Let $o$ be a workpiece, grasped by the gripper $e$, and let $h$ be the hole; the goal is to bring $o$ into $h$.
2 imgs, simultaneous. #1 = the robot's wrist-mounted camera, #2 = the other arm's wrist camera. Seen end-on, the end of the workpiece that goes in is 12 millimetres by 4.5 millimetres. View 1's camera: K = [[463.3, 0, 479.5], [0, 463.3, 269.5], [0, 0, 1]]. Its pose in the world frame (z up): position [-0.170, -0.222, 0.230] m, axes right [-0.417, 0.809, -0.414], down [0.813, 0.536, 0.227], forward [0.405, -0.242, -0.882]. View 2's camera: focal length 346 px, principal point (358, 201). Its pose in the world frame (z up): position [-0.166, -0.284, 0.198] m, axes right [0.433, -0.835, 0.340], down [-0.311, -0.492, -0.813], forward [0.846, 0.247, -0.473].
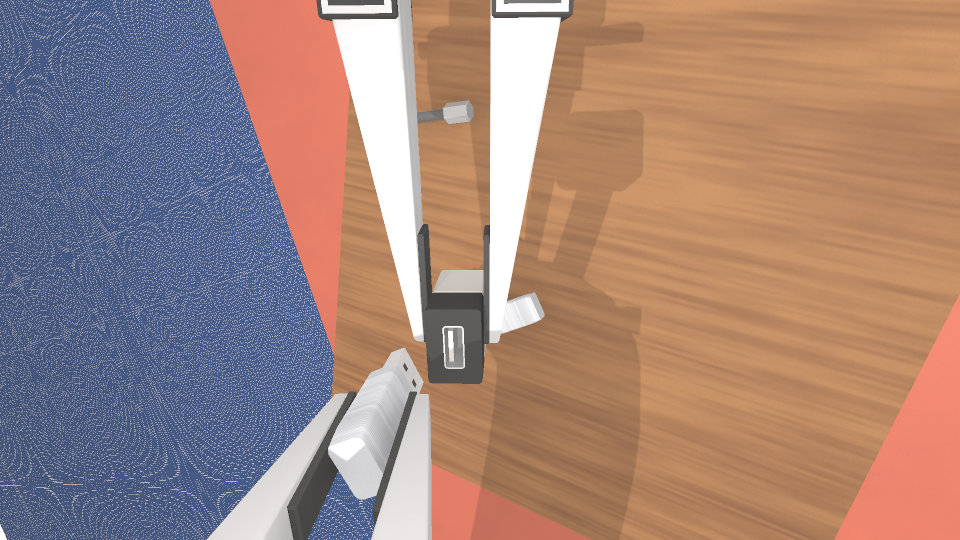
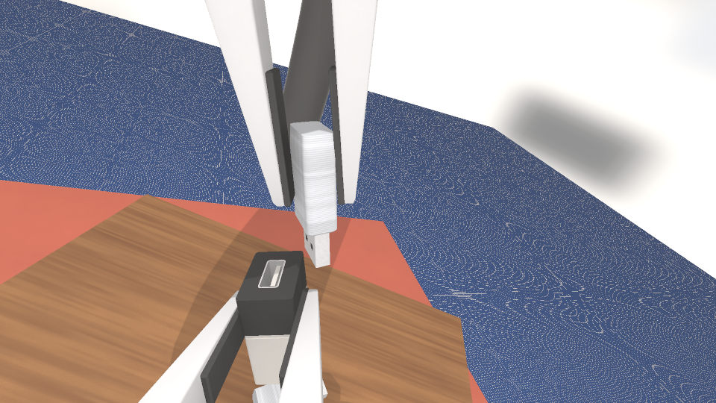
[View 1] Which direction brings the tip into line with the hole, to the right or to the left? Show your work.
Tip at (407, 367), hole at (453, 347)
Gap along the axis ≈ 2.2 mm
Pushed straight in, it lands at (409, 363)
Its miss has a component of 38.1 px to the left
Scale that way ≈ 3.53 px/mm
Offset = 38.1 / 3.53 = 10.8 mm
Answer: right

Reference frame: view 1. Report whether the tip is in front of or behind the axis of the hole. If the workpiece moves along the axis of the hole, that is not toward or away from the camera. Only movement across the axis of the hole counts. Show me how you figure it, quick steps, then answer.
View 1: tip at (407, 367), hole at (453, 347)
View 2: tip at (317, 256), hole at (272, 273)
Let g be the gap along the axis, d the offset away from view 1's camera, and s the offset to the right in view 1
s ≈ -10.8 mm
In view 1 it looks 8.1 mm out along the axis: 0.48 g + 0.87 d + 0.07 s = 8.1
In view 2 it looks 2.4 mm out along the axis: 0.81 g + 0.48 d + 0.34 s = 2.4
Solving: g = 2.2 mm, d = 9.0 mm
Answer: behind

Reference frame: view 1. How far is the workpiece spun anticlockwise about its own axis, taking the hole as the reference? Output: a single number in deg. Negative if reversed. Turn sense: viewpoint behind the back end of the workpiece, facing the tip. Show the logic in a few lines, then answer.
Across its tip, its midline runs from (397, 349) to (417, 384)
Matched to the hole, that would run from (406, 348) to (409, 385)
So it's rolled about 23° anticlockwise
Answer: 23

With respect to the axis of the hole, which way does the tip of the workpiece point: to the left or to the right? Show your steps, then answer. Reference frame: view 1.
Tip at (407, 367)
30 mm back along its center line: (374, 436)
If it were straight, that would be at (380, 437)
The difference has a component of 5.6 px to the left
At about 4.56 px/mm, that's 5.6 / 4.56 = 1.2 mm
Its back end leans asin(1.2 / 30) = 2° that way, so its tip points to the right
Answer: right

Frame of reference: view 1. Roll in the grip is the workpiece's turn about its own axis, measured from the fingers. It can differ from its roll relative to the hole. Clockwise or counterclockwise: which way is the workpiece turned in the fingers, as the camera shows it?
counterclockwise

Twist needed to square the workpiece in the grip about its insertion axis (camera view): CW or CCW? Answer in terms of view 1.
CW
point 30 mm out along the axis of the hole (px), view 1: (439, 412)
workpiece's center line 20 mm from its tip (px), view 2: (314, 198)
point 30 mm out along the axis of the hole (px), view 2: (257, 180)
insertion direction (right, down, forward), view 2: [0.03, 0.90, 0.44]
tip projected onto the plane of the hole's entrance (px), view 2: (317, 261)

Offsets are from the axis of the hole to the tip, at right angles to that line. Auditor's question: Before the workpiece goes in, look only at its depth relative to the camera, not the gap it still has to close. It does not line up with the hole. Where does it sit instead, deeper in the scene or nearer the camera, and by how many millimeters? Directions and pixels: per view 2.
Deeper in the scene, 2.1 mm

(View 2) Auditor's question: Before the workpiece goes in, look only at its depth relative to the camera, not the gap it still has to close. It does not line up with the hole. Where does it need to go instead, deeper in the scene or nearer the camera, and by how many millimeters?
Nearer the camera, 2.1 mm
